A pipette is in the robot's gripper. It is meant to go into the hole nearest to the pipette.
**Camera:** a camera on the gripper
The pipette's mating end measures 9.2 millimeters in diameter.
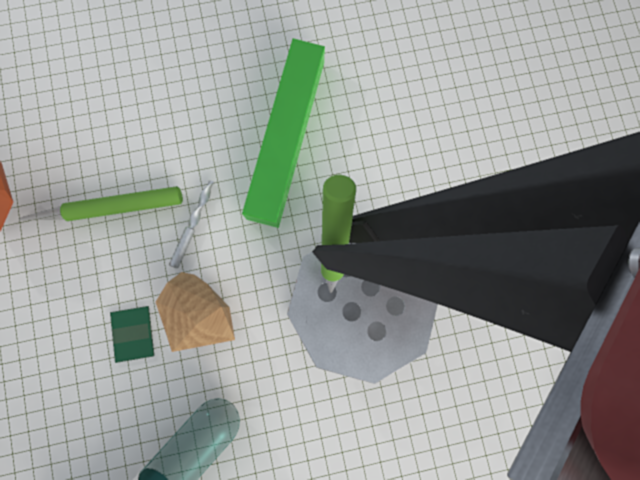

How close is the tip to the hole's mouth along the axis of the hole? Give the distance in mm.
Unclear when looking along the axis: roughly 0 to 15 mm. A side view would settle it.
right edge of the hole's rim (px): [336, 292]

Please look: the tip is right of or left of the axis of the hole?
right
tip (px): [330, 291]
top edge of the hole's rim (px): [327, 282]
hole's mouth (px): [327, 292]
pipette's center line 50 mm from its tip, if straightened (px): [335, 289]
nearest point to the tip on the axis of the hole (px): [327, 292]
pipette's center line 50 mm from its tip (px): [334, 252]
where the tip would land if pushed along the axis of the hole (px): [330, 291]
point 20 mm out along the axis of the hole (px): [328, 291]

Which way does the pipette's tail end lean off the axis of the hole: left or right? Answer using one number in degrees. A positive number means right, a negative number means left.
-1
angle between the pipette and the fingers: 39°

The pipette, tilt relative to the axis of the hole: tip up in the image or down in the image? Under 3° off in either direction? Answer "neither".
down

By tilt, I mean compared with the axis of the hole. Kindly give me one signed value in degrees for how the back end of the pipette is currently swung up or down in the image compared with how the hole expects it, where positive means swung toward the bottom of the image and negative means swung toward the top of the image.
-20°
